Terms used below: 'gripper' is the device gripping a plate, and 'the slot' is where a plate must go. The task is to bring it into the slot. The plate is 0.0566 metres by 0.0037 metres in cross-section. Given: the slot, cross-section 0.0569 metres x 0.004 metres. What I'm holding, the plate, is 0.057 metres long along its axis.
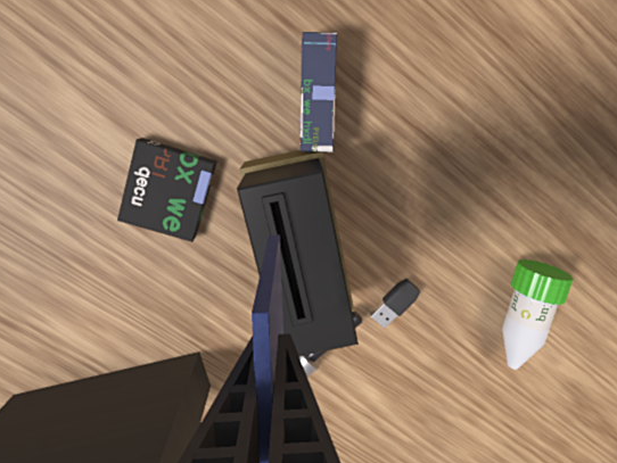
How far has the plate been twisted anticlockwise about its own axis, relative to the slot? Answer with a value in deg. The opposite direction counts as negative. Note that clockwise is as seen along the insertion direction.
-10

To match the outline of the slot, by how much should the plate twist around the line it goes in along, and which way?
Anticlockwise, 10°.

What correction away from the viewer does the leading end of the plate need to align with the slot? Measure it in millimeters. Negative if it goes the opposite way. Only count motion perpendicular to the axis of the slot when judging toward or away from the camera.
-2

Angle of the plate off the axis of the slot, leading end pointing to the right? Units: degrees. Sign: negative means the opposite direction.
+1

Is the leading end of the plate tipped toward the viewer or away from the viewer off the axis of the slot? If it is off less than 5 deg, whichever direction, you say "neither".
neither

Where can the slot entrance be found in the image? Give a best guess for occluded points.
[288, 262]

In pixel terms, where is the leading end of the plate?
[277, 311]

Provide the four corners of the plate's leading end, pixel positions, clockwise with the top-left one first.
[268, 235], [279, 234], [285, 382], [275, 383]

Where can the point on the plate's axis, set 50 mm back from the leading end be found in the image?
[268, 407]

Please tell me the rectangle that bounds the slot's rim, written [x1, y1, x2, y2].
[269, 200, 305, 319]

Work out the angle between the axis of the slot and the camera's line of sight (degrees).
22 deg

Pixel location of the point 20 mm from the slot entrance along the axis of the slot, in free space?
[287, 281]

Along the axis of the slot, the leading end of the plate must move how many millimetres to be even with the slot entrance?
41 mm

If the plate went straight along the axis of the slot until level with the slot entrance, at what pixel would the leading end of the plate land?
[280, 266]

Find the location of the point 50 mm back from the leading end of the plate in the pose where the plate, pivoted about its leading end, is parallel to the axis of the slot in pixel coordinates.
[270, 412]
